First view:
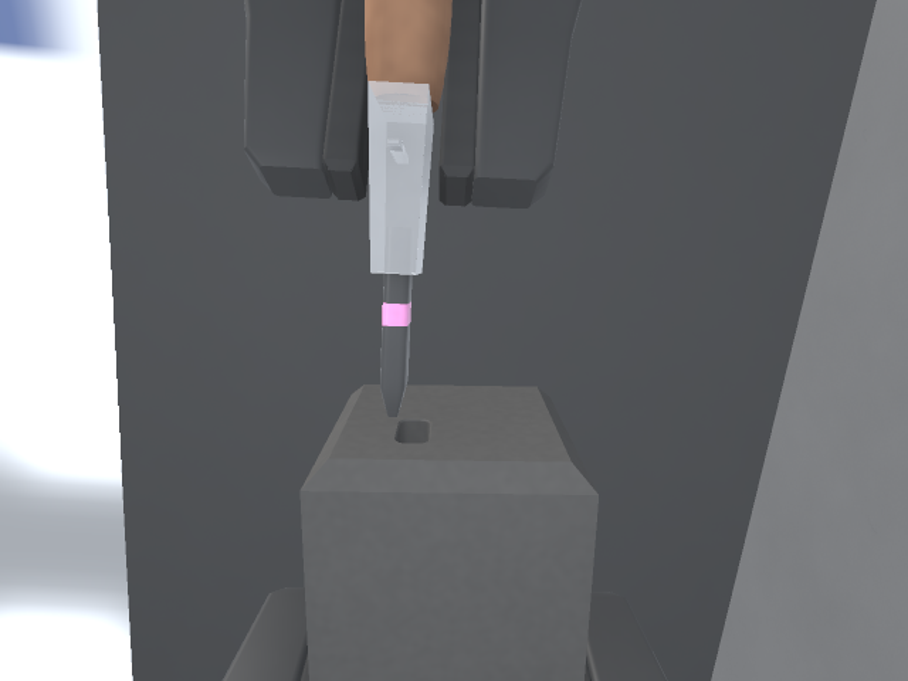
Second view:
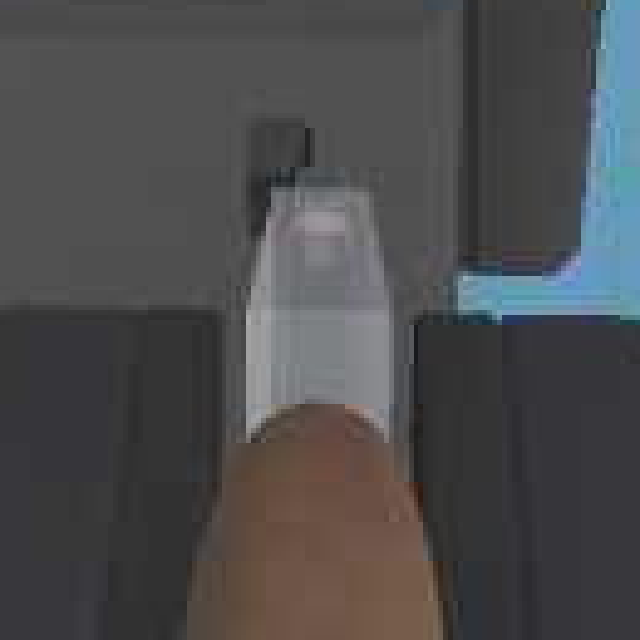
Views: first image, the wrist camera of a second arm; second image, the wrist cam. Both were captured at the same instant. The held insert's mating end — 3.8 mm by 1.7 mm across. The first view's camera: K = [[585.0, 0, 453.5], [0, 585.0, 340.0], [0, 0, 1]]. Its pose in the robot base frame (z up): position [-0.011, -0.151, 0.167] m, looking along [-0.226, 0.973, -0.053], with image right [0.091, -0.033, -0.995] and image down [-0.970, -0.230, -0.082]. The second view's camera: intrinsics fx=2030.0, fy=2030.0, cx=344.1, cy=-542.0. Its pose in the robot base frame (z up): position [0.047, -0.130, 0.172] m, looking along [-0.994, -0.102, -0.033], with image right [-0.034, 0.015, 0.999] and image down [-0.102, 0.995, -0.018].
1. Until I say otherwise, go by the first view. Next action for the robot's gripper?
Tilt the held insert's back end 2 degrees left and 6 degrees toward the camera, pivoting on its leading end. Shift the held insert 1.4 mm right. Then guide it straight in.

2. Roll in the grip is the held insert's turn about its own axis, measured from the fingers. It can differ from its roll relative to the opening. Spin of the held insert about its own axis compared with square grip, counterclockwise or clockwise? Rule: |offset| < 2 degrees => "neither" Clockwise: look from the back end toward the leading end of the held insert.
neither

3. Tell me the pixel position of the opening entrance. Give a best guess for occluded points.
(413, 430)

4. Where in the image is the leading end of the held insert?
(393, 414)

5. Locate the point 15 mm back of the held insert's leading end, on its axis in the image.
(401, 199)

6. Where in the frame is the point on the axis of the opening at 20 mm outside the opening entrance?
(413, 134)

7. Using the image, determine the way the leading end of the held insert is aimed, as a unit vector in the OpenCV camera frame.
[-0.05, 0.99, 0.13]

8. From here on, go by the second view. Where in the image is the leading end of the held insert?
(321, 199)

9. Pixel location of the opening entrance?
(278, 181)

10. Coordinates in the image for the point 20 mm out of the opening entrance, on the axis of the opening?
(286, 377)

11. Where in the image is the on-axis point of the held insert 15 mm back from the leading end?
(317, 397)

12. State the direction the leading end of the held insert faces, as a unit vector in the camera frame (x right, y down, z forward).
[0.00, 0.00, 1.00]

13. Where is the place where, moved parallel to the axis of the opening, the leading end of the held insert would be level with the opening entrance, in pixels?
(320, 191)

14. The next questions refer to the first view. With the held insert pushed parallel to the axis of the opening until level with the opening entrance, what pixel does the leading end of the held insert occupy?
(393, 428)

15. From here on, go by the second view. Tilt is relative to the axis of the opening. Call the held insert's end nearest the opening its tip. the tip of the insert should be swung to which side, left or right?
left

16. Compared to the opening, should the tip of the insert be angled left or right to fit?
Left.
